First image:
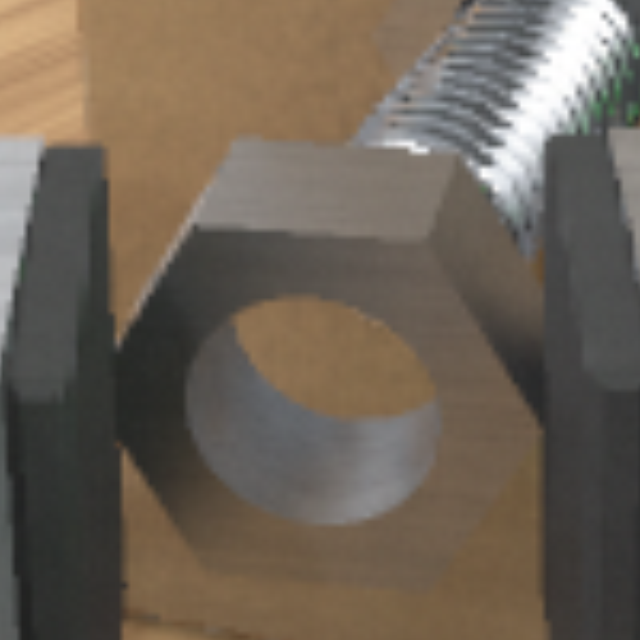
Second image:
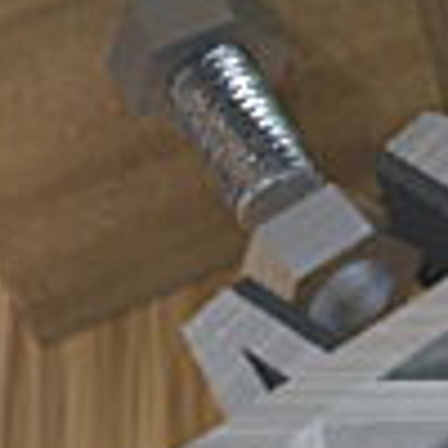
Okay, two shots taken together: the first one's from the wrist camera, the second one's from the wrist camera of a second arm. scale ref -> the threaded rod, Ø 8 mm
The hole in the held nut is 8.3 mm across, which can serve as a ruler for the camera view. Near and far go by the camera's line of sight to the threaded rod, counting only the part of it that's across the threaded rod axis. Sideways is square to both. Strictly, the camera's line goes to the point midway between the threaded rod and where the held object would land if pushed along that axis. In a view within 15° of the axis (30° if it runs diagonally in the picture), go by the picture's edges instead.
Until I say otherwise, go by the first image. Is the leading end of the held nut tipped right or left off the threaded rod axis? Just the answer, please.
Left
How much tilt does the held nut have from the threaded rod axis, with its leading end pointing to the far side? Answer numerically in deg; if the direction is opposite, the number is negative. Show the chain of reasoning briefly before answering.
Leading end at [352, 313]
10 mm back along its center line: [292, 463]
If it were straight, that would be at [235, 461]
The difference has a component of 30.1 px to the near side
At about 25.04 px/mm, that's 30.1 / 25.04 = 1.2 mm
Its back end leans asin(1.2 / 10) = 7° that way, so its leading end points to the far side
=> 7
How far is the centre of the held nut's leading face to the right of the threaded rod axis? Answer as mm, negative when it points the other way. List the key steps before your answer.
Leading end at [352, 313], threaded rod at [406, 245]
Gap along the axis ≈ 5.2 mm
Pushed straight on, it lands at [406, 244]
Its miss has a component of 0.3 px left
Scale that way ≈ 28.73 px/mm
Offset = 0.3 / 28.73 = 0.0 mm
=> 0.0
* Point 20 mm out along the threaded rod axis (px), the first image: [172, 541]
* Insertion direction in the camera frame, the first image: [0.39, -0.45, 0.81]
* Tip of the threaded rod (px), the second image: [282, 205]
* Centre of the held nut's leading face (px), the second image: [306, 248]
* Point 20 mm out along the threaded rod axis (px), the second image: [377, 376]
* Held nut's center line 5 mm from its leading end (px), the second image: [339, 284]
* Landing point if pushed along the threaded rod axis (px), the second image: [282, 205]
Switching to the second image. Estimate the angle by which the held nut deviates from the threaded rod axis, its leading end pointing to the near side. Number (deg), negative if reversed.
0
